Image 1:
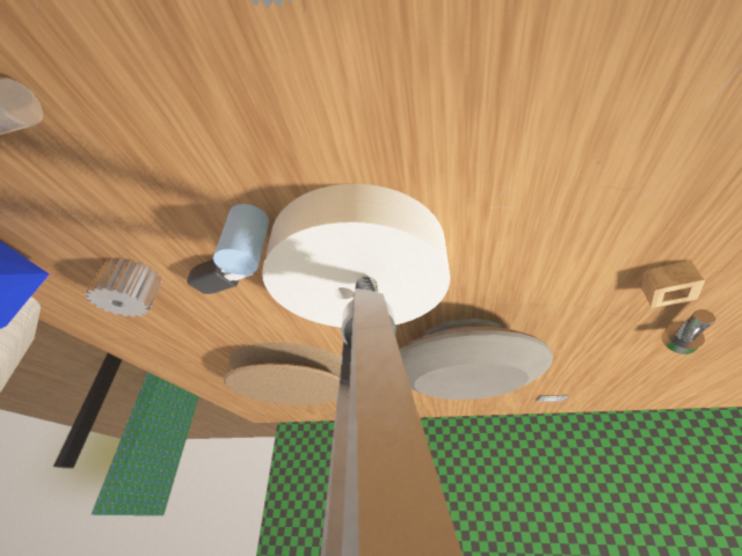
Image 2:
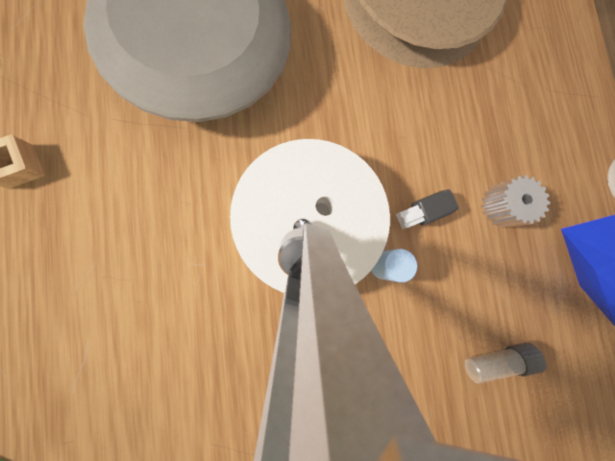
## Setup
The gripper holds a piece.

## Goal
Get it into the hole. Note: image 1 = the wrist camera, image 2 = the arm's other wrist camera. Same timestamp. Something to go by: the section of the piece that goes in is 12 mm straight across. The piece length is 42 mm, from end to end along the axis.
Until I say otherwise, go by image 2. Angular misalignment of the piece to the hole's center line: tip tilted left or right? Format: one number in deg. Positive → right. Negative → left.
5
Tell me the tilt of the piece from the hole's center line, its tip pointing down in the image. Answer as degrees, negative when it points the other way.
-29
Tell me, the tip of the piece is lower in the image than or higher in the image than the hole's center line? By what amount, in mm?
lower, 14.0 mm
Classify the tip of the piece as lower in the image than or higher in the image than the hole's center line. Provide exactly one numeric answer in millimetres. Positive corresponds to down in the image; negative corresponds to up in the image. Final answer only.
14.0
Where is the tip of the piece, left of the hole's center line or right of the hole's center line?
left
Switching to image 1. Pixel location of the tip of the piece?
(366, 285)
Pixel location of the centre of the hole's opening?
(343, 293)
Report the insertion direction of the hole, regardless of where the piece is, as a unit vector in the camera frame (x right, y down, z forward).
[0.01, -0.82, 0.57]
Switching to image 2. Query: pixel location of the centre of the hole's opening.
(325, 206)
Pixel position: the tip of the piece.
(303, 226)
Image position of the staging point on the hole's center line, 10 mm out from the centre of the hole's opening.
(327, 202)
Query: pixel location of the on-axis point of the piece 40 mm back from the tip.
(301, 257)
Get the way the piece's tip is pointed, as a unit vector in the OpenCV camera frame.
[0.00, -0.37, 0.93]
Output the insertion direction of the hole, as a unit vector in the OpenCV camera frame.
[-0.09, 0.12, 0.99]
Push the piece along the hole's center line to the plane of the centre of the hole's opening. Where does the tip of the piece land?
(302, 227)
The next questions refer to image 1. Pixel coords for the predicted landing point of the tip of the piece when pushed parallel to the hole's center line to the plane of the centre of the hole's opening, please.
(366, 278)
